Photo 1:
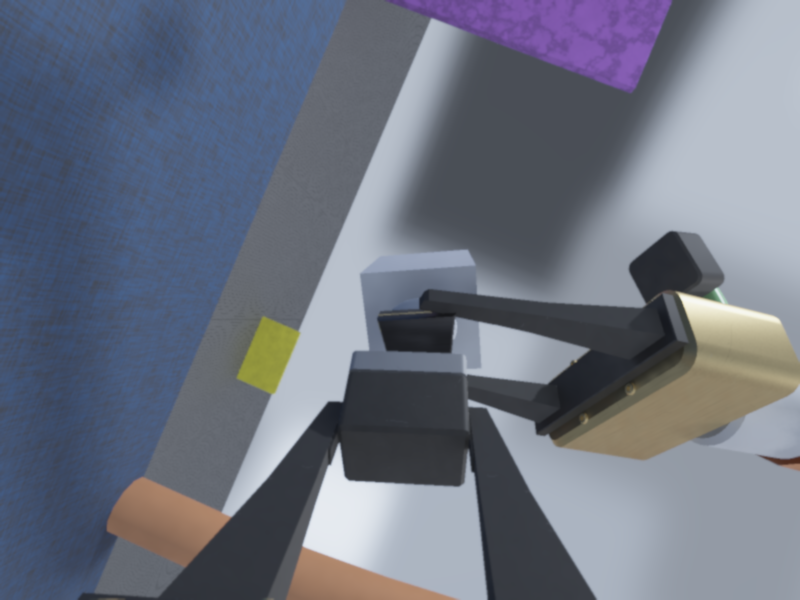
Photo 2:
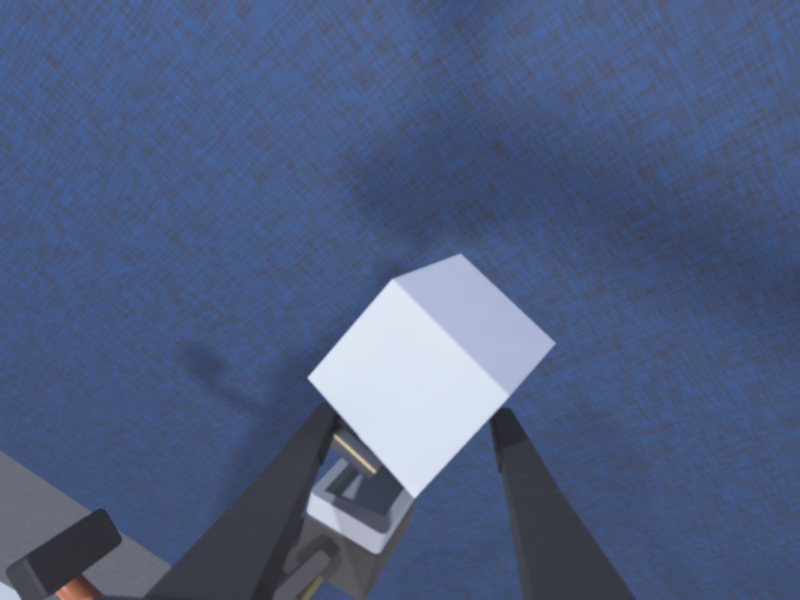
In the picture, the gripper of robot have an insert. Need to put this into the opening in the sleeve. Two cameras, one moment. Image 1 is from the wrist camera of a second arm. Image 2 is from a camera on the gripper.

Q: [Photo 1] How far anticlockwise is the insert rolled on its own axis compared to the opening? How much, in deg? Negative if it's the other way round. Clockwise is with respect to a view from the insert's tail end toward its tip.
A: -7

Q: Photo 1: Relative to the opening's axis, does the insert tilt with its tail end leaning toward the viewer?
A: no

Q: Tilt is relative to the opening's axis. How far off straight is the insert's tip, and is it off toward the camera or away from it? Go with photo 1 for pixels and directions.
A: 20°, toward the camera

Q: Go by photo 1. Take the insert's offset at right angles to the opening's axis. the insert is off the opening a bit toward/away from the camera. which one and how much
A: toward, 5.7 mm

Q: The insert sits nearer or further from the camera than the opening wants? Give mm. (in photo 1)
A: Nearer, 5.7 mm.

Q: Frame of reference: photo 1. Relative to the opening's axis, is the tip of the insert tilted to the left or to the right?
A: left

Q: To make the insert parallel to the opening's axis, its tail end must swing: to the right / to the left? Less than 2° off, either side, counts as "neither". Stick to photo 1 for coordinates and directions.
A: left
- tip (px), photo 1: (417, 341)
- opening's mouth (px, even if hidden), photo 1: (408, 381)
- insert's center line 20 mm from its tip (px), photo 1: (421, 324)
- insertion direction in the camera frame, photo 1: [-0.07, 0.61, -0.79]
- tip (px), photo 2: (366, 441)
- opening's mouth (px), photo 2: (373, 478)
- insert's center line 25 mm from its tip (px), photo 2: (404, 399)
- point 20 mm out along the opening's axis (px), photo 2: (387, 435)
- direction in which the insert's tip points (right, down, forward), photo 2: [-0.52, 0.69, 0.50]
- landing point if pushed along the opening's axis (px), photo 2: (357, 475)
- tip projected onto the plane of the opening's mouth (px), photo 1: (416, 370)

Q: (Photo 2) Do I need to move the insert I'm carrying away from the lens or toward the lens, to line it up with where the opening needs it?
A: I need to move it away from the lens.

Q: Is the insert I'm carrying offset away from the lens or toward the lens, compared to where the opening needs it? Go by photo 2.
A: It's offset toward the lens.
